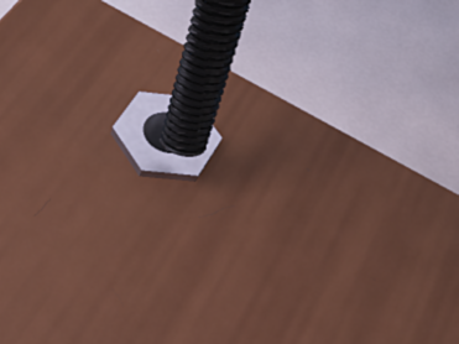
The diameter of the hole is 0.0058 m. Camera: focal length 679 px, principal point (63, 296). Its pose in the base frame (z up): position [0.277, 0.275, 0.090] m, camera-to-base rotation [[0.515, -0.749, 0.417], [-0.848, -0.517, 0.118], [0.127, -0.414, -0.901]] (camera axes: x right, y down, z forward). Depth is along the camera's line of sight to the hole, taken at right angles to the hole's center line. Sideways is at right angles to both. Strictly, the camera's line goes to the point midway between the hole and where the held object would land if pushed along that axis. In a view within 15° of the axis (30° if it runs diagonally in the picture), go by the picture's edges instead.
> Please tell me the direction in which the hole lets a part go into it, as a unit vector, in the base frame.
[0.00, 0.00, -1.00]
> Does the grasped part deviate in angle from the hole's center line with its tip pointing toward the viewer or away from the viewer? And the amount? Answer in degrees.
toward, 20 deg
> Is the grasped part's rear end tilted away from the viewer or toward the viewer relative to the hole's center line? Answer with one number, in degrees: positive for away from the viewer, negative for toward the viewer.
20
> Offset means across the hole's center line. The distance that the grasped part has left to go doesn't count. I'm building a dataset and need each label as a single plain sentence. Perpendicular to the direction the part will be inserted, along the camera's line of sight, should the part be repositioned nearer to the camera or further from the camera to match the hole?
It should be repositioned further from the camera.
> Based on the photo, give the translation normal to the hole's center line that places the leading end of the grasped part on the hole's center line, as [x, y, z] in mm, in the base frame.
[4.0, 2.6, 0.0]
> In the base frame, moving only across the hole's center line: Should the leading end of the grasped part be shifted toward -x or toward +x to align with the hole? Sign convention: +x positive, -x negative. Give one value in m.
0.0040
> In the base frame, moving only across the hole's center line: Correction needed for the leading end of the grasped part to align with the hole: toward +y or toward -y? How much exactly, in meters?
+y, 0.0026 m
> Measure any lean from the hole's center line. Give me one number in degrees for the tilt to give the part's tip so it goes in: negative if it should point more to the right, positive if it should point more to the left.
+8°
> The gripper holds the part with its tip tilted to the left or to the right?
The tip is tilted to the right.
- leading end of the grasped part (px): (182, 145)
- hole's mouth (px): (167, 132)
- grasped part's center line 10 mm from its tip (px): (208, 52)
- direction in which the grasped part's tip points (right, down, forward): [-0.12, 0.72, 0.68]
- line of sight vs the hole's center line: 41 deg
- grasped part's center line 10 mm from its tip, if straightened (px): (214, 77)
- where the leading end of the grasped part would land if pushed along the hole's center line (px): (172, 167)
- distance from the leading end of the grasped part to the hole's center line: 0.0048 m
